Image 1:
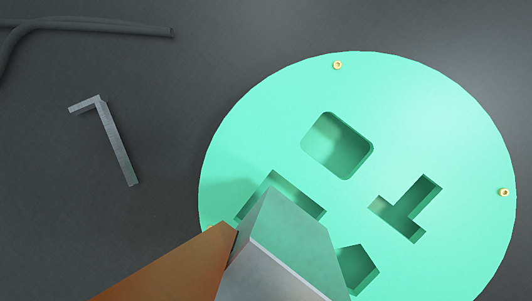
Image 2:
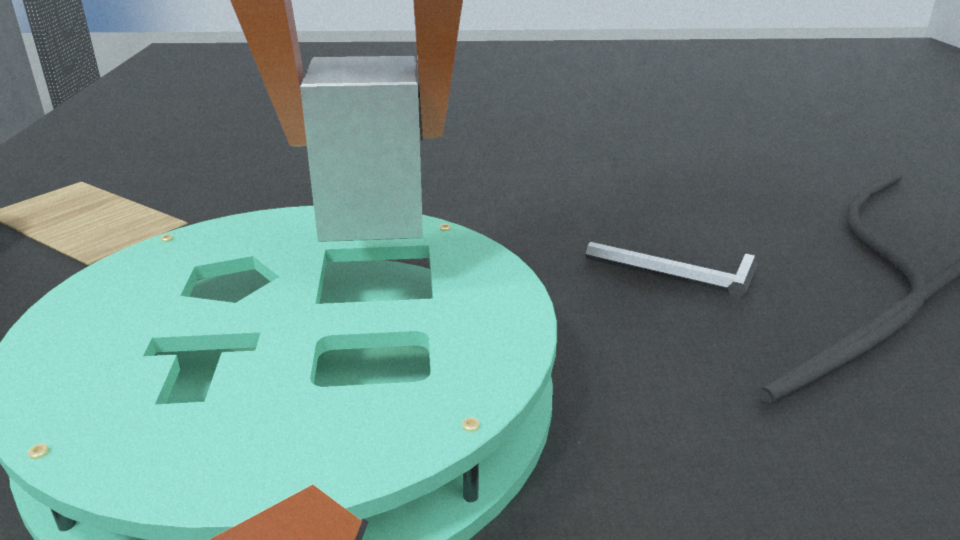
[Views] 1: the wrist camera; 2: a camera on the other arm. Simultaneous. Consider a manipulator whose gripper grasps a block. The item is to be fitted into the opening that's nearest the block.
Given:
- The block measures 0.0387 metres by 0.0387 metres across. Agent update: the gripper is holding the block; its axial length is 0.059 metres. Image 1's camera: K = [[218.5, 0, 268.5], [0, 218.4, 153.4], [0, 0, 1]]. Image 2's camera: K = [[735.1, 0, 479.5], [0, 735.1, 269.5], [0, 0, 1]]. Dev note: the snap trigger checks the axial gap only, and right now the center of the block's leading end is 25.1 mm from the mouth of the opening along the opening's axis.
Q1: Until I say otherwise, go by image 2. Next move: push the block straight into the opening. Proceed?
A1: Yes. It's lined up and straight, so push it straight in.

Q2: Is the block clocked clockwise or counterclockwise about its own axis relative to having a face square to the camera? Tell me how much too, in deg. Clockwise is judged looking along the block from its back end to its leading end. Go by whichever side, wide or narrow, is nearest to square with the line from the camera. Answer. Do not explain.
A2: 3 degrees clockwise
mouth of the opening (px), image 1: (278, 215)
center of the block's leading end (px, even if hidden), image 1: (277, 231)
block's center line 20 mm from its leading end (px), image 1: (273, 251)
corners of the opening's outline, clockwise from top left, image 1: (272, 168), (327, 211), (284, 259), (233, 219)
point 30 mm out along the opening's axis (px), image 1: (275, 237)
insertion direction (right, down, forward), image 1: [0.11, -0.12, 0.99]
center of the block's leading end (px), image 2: (372, 218)
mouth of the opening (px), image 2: (376, 272)
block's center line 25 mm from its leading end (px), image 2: (368, 158)
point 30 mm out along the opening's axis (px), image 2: (371, 206)
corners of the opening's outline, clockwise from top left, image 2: (325, 249), (429, 245), (433, 298), (315, 304)
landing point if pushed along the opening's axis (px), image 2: (376, 273)
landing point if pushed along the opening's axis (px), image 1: (279, 214)
